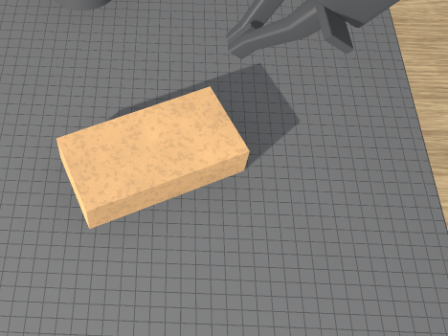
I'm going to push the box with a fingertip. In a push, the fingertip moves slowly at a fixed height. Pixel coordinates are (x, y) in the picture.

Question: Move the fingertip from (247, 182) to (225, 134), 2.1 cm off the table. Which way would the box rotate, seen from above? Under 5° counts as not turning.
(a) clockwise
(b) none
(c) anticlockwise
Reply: c
